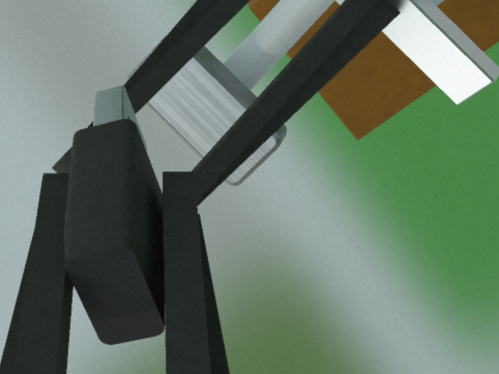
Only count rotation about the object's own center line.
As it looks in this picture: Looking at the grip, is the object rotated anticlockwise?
Yes

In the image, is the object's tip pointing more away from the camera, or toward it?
Away

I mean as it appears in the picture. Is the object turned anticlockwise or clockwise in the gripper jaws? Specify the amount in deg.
Anticlockwise, 16°
